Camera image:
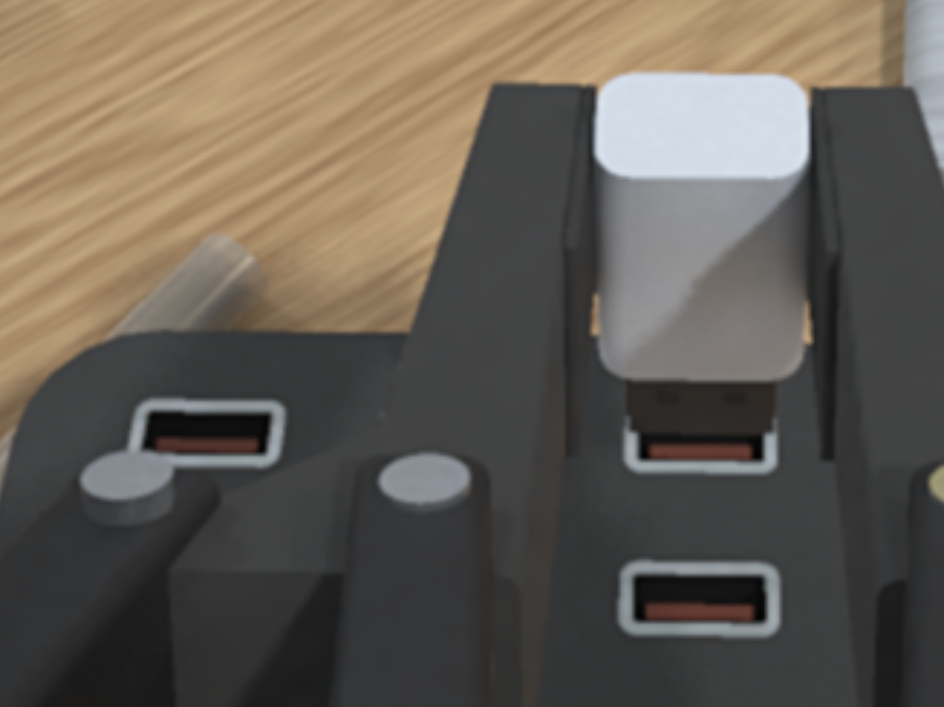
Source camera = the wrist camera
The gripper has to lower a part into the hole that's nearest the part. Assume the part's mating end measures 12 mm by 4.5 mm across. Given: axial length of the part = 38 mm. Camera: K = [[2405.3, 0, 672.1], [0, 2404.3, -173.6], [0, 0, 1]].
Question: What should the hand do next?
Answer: It's lined up and straight, so guide it straight in.
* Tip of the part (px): (701, 410)
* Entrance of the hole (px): (699, 598)
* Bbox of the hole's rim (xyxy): [631, 573, 767, 624]
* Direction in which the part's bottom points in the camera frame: [0.01, 0.70, 0.71]
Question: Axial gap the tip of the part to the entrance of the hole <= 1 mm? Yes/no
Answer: No
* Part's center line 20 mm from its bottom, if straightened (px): (703, 272)
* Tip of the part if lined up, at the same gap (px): (701, 412)
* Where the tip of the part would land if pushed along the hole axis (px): (699, 597)
